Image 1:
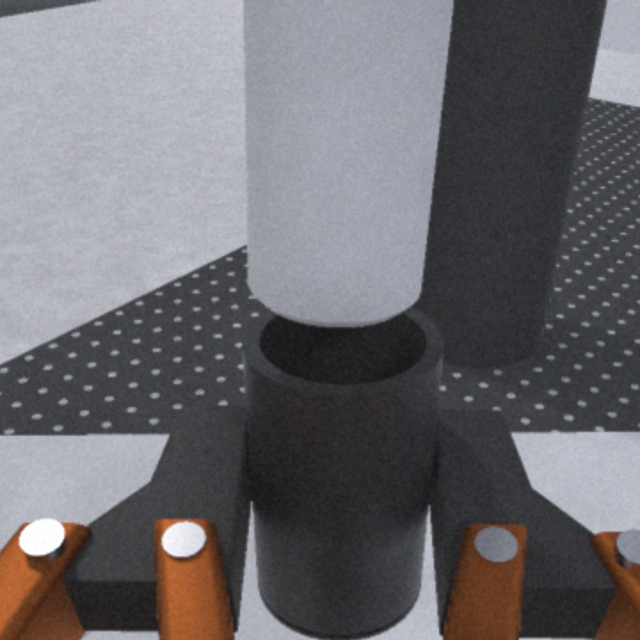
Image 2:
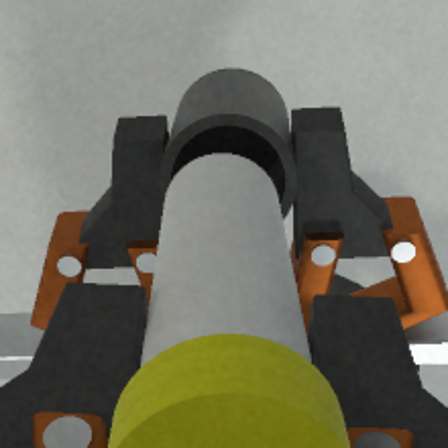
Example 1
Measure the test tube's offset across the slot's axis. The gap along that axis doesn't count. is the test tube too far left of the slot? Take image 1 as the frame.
yes

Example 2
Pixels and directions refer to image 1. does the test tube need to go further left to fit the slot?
no

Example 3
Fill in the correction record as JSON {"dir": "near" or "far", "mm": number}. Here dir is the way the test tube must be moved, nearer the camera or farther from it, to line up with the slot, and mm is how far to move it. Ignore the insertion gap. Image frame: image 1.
{"dir": "far", "mm": 2.0}

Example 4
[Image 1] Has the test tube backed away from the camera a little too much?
No

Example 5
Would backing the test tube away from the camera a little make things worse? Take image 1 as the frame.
No

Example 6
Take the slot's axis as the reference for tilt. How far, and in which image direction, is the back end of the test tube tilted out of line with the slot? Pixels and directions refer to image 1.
2° to the right

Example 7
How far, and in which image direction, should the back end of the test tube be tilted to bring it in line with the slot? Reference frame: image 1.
2° to the left

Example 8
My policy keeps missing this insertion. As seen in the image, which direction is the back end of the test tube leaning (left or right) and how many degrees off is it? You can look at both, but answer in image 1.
Right, 2 degrees
